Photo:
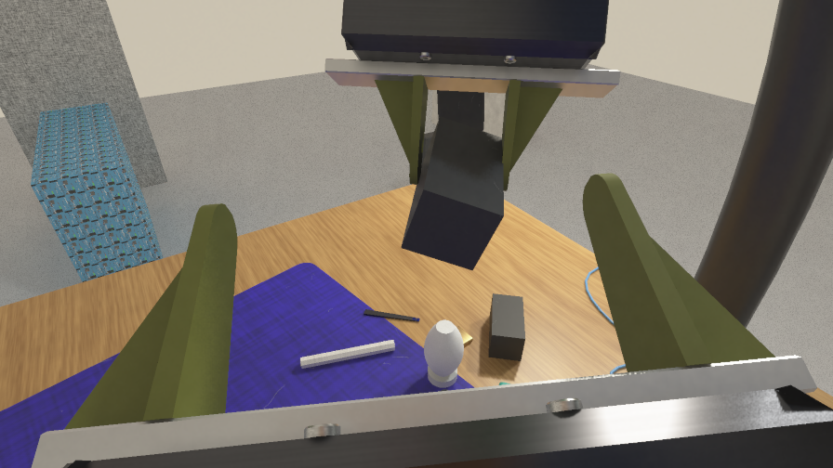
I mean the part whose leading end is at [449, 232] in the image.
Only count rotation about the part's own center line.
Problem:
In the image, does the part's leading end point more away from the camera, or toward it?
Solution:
toward
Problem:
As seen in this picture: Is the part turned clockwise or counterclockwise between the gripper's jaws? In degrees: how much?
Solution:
clockwise, 17°
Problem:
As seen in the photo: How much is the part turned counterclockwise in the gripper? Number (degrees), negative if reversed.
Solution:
-17
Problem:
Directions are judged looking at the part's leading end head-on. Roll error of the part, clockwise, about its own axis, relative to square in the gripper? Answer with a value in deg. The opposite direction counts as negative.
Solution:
17
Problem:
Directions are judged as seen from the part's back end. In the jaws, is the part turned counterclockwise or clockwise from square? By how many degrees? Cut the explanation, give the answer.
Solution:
counterclockwise, 17°
